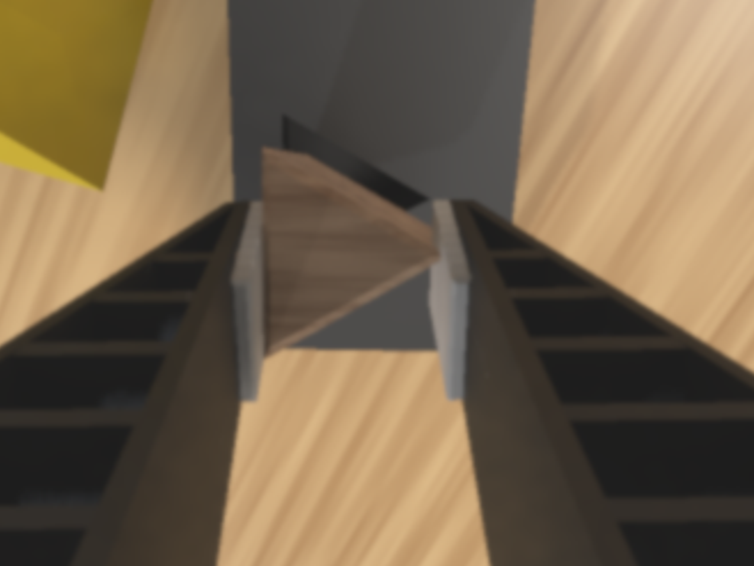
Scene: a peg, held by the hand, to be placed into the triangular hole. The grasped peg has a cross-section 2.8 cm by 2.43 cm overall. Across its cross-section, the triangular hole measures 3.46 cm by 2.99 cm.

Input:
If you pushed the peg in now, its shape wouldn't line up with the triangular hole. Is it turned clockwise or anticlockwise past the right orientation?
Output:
It's turned anticlockwise past it.
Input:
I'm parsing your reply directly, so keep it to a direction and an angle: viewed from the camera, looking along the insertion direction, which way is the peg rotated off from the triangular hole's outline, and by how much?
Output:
counterclockwise 2°
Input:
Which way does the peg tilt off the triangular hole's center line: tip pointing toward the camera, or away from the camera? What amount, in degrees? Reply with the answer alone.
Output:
20° away
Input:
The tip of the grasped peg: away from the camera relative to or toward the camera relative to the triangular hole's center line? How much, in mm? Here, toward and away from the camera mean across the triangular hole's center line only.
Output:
3.7 mm away
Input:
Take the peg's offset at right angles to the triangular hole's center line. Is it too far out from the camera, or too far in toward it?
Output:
Too far out from the camera, 3.7 mm.
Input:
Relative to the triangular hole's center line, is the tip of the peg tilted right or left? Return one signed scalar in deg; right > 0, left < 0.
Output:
4
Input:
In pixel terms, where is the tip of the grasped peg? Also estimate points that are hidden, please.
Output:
[348, 226]
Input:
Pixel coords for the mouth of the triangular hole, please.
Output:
[332, 197]
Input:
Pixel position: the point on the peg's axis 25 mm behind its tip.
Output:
[340, 236]
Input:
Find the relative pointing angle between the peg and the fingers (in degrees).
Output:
21
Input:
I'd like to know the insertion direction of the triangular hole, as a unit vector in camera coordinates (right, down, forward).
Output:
[-0.01, -0.38, 0.92]
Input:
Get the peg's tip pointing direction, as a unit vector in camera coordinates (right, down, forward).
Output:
[0.04, -0.03, 1.00]
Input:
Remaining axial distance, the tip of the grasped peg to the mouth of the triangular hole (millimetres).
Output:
6.3 mm
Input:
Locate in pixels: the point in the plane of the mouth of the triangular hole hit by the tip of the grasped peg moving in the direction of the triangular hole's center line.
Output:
[348, 214]
